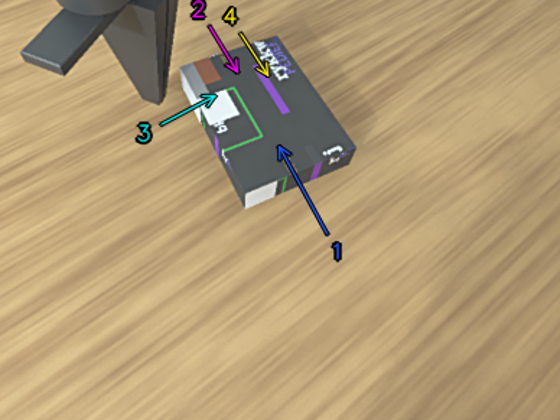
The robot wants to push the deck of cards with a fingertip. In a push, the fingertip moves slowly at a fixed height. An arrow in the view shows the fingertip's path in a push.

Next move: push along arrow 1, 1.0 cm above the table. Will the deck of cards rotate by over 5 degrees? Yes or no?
No
